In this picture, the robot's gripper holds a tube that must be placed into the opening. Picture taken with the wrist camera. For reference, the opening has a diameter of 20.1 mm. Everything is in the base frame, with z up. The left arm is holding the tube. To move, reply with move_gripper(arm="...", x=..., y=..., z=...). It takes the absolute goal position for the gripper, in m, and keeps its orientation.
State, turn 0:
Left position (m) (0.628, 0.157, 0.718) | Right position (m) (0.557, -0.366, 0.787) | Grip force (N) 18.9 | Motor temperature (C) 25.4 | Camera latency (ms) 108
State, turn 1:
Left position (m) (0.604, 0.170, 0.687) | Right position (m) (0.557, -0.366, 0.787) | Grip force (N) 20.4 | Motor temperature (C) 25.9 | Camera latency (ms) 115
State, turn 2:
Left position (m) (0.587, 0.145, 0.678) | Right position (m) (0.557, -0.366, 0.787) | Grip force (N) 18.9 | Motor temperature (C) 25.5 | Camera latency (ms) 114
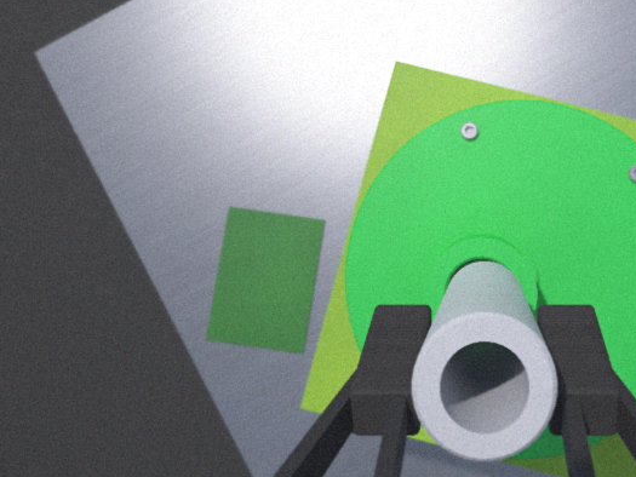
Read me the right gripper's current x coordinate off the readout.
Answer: 0.557
